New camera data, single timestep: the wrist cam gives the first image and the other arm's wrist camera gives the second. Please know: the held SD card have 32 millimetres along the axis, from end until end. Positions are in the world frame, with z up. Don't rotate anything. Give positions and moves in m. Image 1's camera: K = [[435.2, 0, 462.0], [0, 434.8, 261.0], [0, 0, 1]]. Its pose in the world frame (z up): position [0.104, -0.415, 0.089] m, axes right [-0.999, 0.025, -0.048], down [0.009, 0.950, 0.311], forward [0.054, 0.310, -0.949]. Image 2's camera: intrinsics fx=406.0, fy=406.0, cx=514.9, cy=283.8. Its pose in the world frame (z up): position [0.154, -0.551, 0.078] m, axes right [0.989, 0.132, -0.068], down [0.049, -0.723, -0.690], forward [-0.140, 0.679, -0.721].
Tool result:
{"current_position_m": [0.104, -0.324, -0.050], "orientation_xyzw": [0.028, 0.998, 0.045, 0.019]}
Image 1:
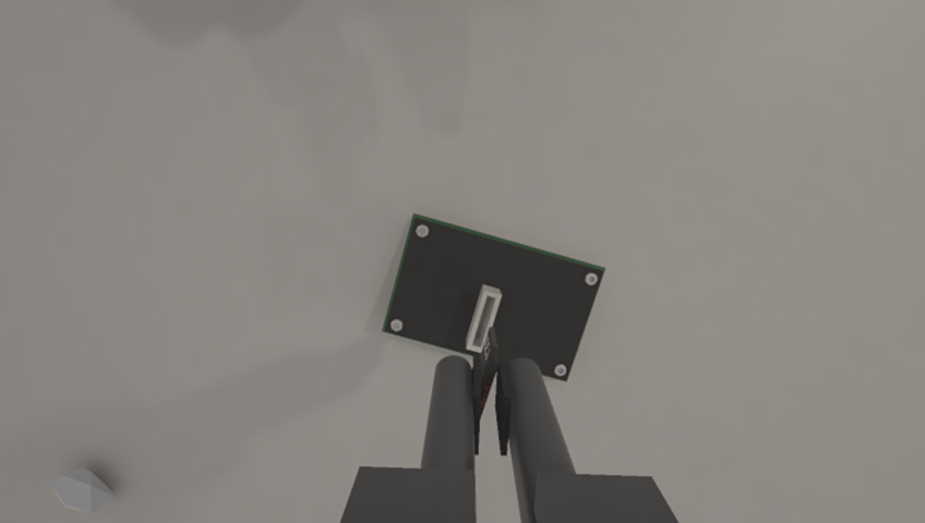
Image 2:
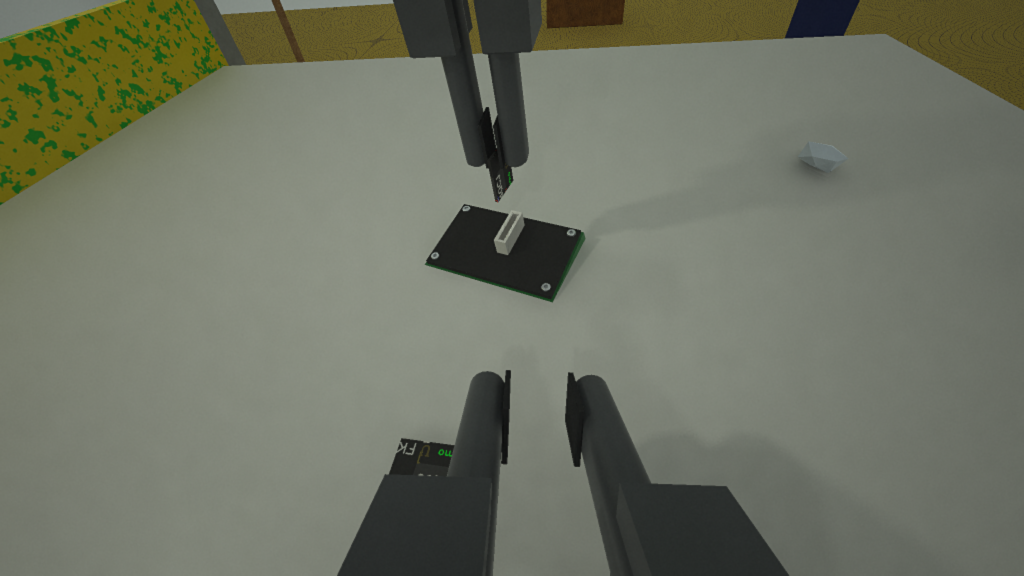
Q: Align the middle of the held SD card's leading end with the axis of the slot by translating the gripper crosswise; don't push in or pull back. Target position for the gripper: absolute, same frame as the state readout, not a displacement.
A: [0.103, -0.328, -0.051]
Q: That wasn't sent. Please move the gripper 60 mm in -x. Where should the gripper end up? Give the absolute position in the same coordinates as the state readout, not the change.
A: [0.044, -0.324, -0.050]
